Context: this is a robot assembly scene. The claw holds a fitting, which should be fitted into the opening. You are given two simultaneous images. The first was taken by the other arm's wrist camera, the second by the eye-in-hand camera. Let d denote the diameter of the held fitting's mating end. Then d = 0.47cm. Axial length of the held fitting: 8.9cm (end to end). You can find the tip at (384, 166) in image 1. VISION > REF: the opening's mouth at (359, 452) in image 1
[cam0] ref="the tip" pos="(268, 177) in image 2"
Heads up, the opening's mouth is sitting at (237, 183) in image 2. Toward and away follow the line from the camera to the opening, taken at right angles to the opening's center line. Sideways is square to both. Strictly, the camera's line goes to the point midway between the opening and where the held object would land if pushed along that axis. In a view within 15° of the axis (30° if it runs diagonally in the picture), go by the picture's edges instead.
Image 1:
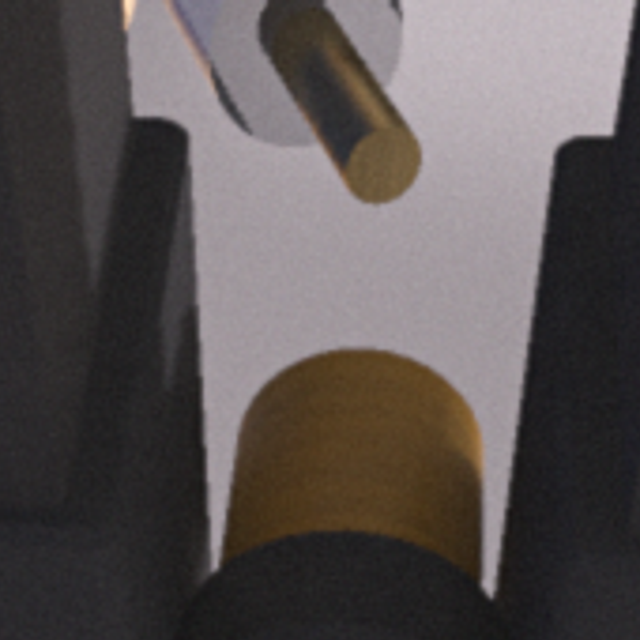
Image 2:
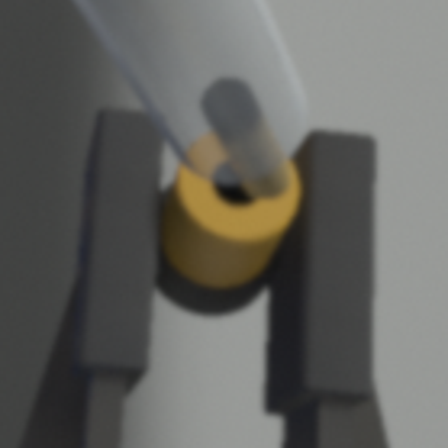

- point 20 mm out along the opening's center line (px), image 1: (374, 252)
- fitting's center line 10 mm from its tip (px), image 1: (330, 84)
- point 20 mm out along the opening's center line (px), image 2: (269, 108)
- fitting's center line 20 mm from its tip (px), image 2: (221, 91)
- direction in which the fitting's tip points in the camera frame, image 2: [0.36, 0.48, 0.80]
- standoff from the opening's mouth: 18.1 mm
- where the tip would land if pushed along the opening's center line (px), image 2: (238, 239)
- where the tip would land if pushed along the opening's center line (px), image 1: (370, 347)
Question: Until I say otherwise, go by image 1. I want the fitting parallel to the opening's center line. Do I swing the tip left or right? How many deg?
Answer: left, 21 degrees
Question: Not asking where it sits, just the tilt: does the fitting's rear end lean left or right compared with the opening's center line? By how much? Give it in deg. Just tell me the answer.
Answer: left, 21 degrees
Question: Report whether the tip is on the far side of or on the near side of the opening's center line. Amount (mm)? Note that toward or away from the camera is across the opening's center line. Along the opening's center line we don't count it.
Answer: near side, 6.3 mm
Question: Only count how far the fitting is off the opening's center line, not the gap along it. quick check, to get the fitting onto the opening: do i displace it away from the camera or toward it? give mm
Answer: away from the camera, 6.3 mm
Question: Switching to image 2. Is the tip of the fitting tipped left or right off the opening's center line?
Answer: right
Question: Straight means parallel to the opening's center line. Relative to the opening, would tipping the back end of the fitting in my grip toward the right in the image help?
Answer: Yes
